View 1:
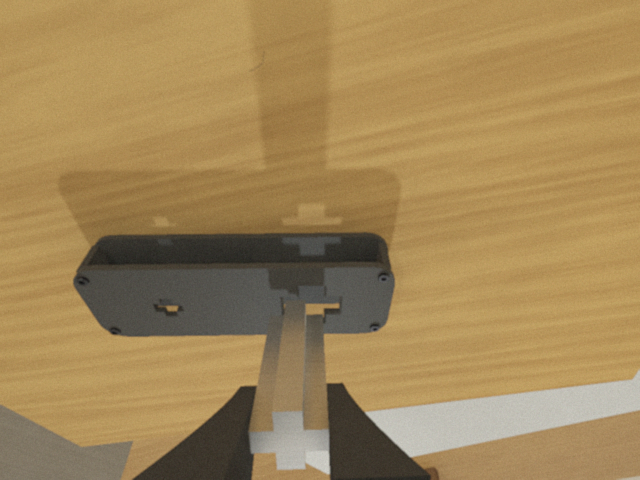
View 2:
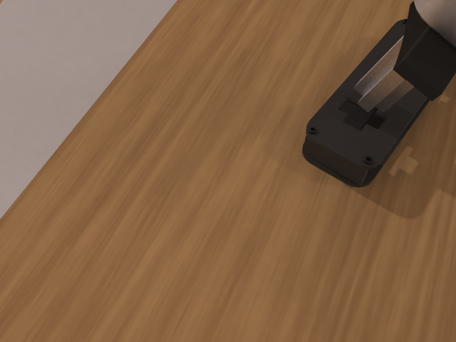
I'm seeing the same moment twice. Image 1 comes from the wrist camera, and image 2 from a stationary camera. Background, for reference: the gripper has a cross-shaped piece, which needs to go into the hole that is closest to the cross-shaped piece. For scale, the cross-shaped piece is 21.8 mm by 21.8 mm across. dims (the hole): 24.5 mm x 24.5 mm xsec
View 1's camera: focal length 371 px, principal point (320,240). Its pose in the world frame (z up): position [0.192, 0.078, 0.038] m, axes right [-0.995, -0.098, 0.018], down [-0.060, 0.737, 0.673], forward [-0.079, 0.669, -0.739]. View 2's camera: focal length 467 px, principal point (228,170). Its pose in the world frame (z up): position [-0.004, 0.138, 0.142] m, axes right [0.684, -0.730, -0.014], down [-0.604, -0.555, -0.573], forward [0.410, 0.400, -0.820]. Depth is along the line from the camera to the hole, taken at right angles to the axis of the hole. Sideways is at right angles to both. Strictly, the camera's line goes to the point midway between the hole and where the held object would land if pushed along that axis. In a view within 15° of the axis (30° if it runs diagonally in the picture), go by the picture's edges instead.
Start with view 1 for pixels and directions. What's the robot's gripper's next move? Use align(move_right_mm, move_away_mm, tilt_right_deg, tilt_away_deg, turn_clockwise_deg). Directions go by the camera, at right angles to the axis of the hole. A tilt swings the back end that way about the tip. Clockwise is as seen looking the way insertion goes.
align(6.1, -0.4, 1, 21, 1)
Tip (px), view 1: (296,322)
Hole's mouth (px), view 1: (311,306)
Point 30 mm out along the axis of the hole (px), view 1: (311,370)
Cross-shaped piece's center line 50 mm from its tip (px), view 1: (290,421)
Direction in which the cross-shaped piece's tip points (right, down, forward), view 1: [-0.02, -0.37, 0.93]
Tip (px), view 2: (371,96)
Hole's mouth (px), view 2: (363,113)
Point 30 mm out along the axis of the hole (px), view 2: (375,74)
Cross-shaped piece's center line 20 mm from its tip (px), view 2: (391,77)
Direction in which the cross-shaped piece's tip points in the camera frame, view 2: [-0.26, 0.36, 0.90]
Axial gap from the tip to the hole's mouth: 8.6 mm
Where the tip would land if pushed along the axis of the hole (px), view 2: (368,106)
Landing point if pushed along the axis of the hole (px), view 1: (297,306)
